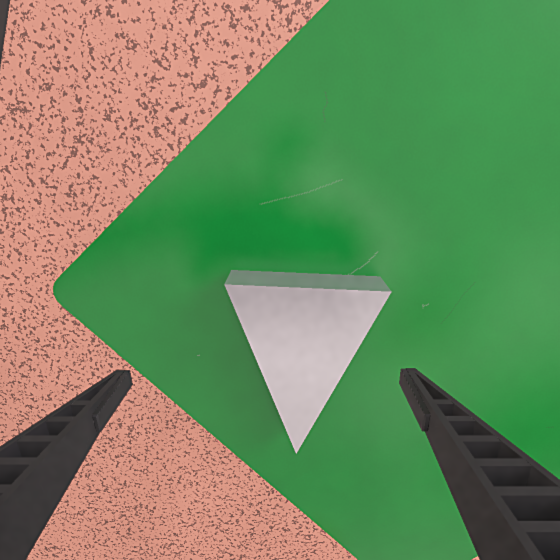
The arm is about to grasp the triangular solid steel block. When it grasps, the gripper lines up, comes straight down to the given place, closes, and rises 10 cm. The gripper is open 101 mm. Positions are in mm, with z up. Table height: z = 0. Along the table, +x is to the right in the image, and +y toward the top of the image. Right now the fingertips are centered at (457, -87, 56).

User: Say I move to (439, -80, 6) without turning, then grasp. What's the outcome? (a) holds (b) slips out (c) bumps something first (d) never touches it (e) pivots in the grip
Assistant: c

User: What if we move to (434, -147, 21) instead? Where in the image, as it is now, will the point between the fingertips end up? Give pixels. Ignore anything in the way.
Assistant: (228, 432)

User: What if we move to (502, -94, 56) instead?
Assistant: (382, 394)

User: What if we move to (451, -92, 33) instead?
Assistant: (254, 355)

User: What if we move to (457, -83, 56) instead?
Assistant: (264, 368)

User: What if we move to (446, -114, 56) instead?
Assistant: (238, 432)
